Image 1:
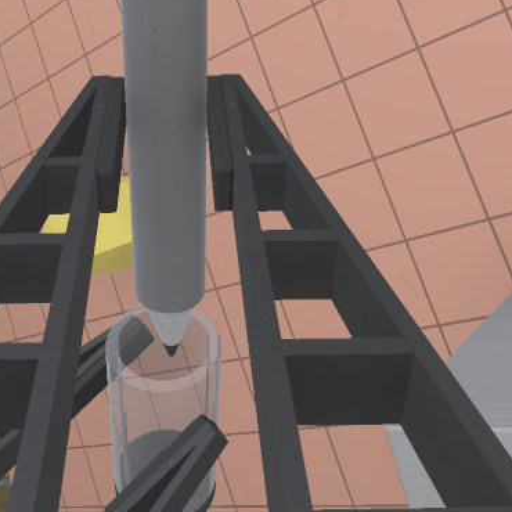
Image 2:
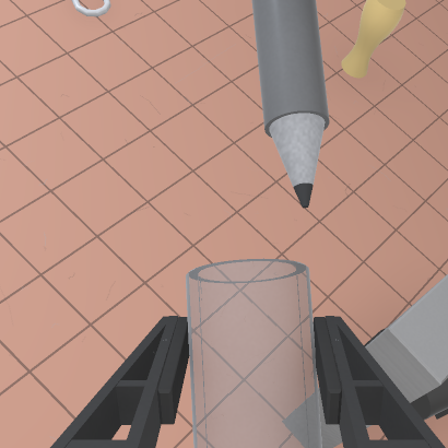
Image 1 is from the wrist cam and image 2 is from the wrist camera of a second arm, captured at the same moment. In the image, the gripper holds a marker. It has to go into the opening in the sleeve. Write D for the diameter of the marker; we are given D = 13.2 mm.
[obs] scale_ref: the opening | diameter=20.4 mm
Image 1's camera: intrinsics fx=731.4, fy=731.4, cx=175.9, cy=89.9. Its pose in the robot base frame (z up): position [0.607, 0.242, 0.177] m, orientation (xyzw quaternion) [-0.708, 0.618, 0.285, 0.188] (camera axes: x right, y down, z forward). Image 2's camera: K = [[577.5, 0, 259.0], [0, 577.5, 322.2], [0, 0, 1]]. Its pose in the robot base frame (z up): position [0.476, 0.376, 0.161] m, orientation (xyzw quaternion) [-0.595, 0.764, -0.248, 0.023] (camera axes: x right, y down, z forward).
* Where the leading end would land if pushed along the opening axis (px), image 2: (309, 263)
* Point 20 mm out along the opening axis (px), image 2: (241, 178)
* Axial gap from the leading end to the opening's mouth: 11.4 mm
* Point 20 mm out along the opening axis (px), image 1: (162, 273)
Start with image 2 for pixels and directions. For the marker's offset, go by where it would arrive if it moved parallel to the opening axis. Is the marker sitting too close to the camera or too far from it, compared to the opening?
Too close
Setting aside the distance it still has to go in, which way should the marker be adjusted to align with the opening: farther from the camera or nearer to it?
Farther
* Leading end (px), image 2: (305, 206)
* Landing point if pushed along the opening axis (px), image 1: (171, 393)
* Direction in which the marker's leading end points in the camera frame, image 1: [0.01, 0.89, 0.45]
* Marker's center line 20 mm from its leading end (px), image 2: (295, 111)
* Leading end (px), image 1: (171, 353)
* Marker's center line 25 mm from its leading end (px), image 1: (169, 253)
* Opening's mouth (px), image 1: (163, 342)
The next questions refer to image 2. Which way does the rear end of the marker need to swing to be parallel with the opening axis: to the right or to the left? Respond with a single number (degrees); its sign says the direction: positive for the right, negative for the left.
2
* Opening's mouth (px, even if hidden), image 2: (247, 272)
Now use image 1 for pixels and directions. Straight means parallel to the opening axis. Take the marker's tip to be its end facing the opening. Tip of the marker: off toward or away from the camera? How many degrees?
Toward, 2°
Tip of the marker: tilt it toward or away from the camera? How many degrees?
Away, 2°
